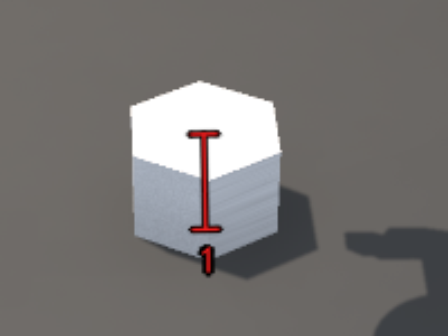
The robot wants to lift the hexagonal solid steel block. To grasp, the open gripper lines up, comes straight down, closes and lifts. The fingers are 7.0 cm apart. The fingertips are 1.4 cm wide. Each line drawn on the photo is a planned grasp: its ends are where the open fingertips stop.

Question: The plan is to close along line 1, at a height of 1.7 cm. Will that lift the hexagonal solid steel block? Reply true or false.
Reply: false
